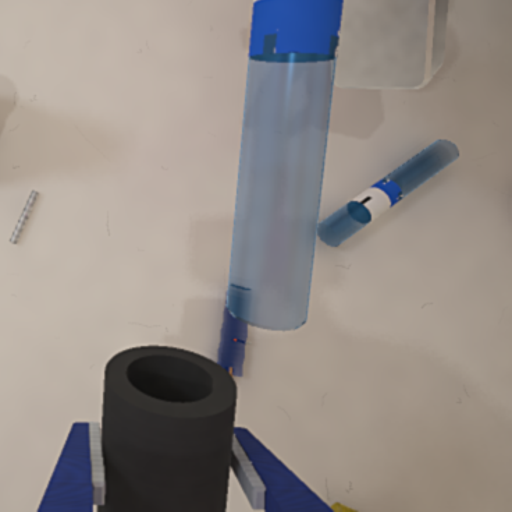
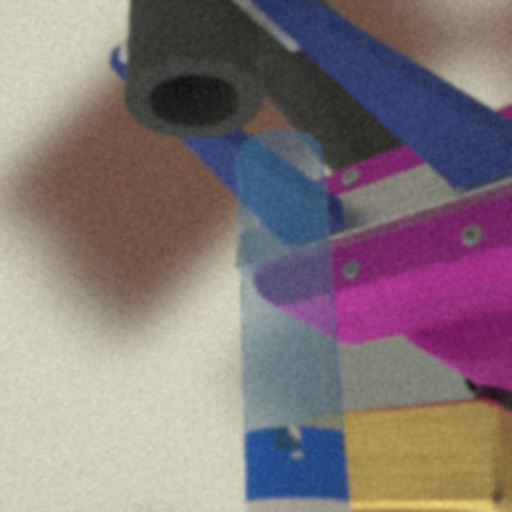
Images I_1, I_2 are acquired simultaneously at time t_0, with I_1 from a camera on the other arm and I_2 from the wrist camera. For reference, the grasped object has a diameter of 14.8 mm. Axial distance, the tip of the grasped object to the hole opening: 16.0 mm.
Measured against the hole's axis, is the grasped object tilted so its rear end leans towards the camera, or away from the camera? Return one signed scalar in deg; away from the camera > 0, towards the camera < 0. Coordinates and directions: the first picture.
0

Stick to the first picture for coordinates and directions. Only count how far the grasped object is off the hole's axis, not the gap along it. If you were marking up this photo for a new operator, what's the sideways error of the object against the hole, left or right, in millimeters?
Right, 17.4 mm

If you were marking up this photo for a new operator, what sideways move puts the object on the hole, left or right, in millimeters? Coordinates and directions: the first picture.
Left, 17.4 mm

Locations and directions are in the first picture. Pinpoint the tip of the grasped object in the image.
[265, 315]

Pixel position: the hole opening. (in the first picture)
[169, 376]

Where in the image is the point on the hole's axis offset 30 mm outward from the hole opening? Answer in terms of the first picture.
[179, 236]

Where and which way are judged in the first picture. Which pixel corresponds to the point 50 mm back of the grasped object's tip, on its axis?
[291, 54]

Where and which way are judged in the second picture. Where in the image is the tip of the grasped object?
[279, 149]

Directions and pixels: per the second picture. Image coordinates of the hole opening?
[194, 101]

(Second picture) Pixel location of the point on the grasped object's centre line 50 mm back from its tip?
[293, 439]

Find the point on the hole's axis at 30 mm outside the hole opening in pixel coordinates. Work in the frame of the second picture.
[193, 242]

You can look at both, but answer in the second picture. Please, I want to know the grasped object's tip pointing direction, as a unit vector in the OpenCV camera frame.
[0.02, -0.91, 0.40]

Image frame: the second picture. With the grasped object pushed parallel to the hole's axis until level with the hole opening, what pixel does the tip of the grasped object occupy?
[275, 73]

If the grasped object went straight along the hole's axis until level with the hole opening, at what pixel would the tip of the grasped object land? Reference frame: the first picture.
[257, 391]

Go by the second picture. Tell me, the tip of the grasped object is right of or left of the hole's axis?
right

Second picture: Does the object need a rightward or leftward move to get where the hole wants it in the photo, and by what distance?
Leftward, 15.5 mm
